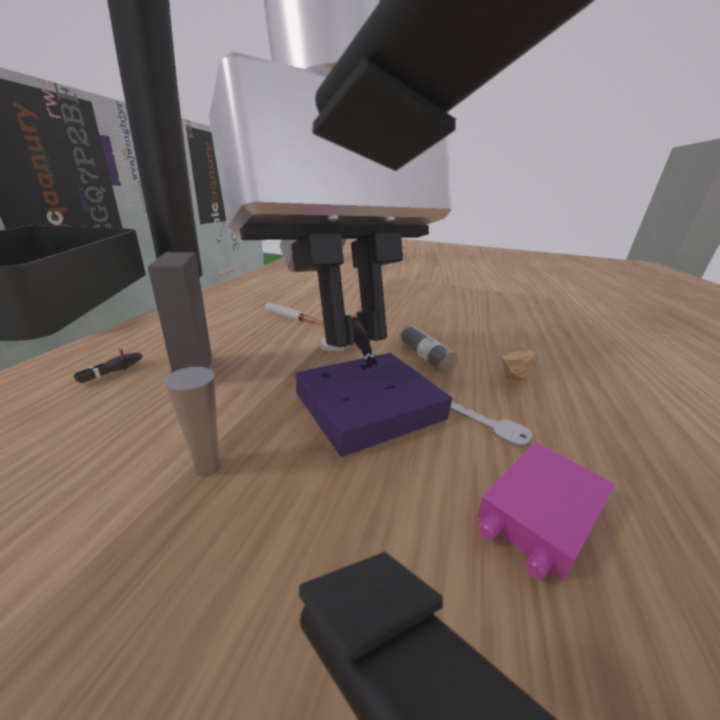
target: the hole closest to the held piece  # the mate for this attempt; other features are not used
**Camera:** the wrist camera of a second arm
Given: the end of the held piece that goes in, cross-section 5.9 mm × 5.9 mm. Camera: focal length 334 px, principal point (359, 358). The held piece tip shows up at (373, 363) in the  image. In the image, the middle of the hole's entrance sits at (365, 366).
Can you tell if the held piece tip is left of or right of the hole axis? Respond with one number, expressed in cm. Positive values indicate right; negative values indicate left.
0.50
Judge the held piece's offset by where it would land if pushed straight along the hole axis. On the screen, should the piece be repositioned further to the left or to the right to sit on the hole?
It should be repositioned further to the left.
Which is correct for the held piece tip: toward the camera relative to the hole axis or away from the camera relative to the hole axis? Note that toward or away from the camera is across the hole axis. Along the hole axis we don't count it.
Toward
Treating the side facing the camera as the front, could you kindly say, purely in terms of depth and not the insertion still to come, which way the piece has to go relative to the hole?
Toward the back
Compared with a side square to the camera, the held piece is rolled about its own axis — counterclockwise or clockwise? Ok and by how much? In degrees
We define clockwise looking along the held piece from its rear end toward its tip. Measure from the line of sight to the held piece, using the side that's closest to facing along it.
Hard to tell from this view: somewhere between 34° clockwise and 18° counterclockwise. A closer look or another angle would help.
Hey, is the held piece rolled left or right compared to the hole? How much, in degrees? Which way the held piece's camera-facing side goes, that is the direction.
Unclear from this view: somewhere between 65° left and 13° left. A closer look or another angle would help.
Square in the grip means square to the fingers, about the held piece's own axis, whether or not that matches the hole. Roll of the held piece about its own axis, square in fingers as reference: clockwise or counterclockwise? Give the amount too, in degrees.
Can't tell exactly from this view: somewhere between 36° clockwise and 16° counterclockwise. A closer look or another angle would help.
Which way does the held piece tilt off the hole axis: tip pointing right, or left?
Right
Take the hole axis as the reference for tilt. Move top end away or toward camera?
away
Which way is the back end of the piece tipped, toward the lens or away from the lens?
Toward the lens
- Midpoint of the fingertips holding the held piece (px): (357, 341)
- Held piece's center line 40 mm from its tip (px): (353, 320)
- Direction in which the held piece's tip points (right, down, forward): [0.32, 0.63, 0.71]
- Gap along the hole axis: 0.53 cm
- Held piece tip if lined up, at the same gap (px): (366, 359)
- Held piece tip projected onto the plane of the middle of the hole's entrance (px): (372, 371)
